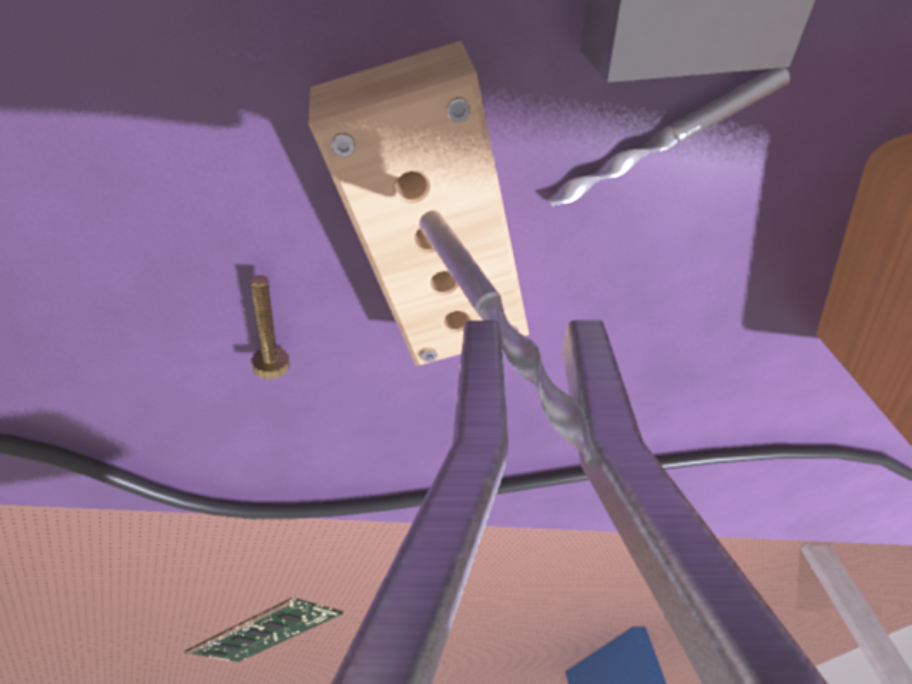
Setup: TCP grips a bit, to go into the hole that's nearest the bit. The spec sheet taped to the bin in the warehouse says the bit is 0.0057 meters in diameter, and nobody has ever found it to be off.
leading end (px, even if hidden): [429, 219]
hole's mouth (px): [411, 187]
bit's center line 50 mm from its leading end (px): [542, 381]
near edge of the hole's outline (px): [408, 172]
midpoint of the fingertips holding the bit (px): [532, 337]
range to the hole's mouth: 13.7 cm
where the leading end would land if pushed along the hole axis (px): [423, 194]
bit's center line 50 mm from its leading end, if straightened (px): [468, 392]
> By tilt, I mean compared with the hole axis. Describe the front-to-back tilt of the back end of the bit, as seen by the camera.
Leaning away from the camera
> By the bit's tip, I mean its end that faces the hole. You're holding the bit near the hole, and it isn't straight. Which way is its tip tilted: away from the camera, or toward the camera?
toward
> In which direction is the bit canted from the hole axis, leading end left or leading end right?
left
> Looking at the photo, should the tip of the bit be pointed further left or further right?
It should be pointed further right.
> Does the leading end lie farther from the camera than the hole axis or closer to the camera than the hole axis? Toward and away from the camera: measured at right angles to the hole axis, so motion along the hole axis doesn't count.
farther
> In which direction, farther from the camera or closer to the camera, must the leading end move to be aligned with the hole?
closer
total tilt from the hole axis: 15 degrees
